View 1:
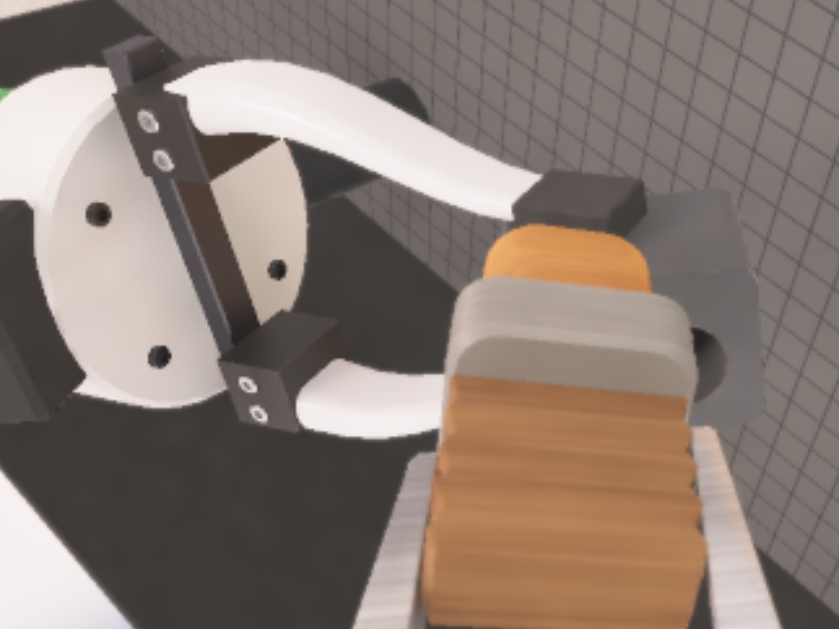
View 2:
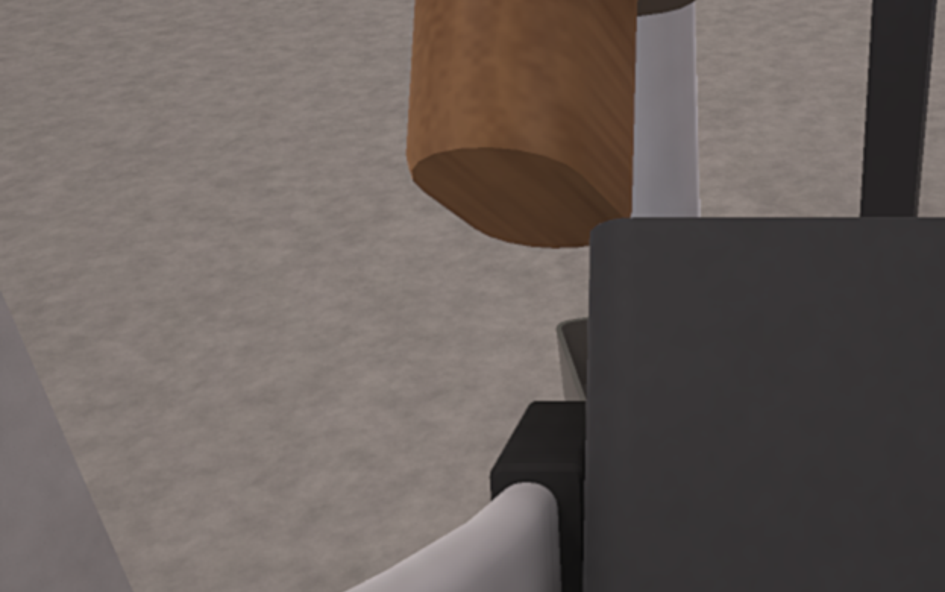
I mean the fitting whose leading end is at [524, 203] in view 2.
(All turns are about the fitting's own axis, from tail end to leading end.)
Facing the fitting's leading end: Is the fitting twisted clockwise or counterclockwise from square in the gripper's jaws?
counterclockwise

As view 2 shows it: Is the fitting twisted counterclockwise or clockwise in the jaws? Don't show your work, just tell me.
counterclockwise
